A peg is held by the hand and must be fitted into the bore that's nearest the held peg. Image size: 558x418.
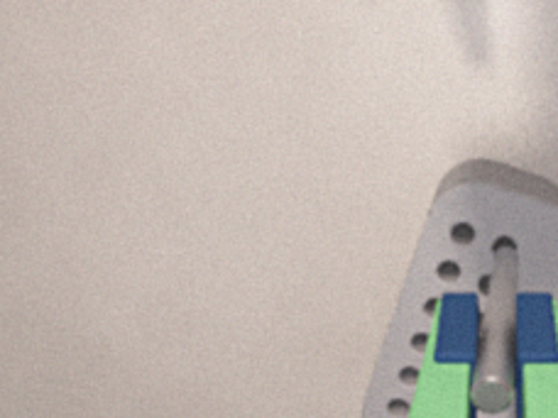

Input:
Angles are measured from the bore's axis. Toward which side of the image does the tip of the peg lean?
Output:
Right

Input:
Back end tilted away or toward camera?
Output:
toward

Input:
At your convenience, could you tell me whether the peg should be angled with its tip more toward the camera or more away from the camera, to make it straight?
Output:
Toward

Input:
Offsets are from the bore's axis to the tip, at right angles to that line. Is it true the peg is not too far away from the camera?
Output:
Yes

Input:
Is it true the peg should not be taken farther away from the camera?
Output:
No
